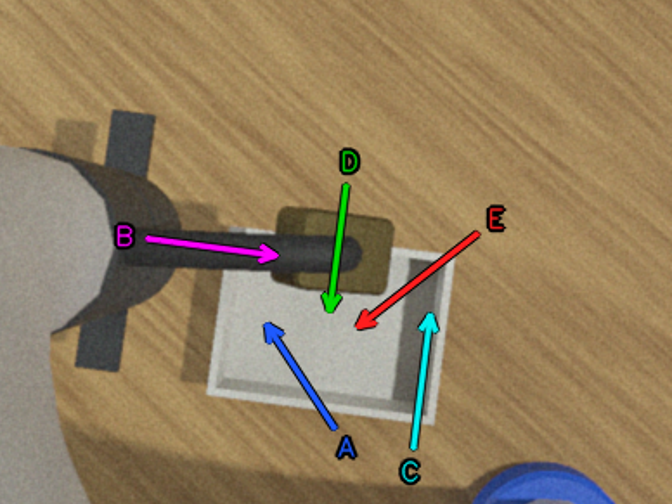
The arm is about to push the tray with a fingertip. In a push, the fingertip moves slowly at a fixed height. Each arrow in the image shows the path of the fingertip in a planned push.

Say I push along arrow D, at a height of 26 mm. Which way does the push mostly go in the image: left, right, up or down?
down

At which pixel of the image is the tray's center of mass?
[332, 320]

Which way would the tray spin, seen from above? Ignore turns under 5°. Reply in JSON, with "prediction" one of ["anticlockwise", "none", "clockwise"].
{"prediction": "none"}
